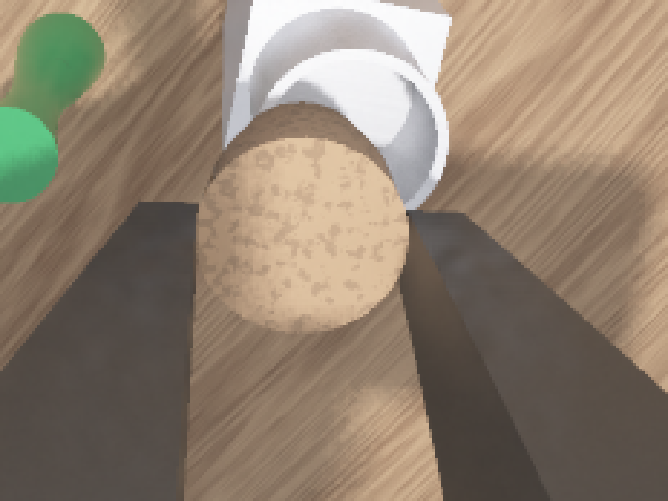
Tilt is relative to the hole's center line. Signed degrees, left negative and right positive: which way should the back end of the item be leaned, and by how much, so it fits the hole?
+2.9°

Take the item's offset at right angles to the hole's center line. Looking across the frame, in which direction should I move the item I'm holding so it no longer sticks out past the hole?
To the right.

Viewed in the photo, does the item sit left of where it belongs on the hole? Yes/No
Yes
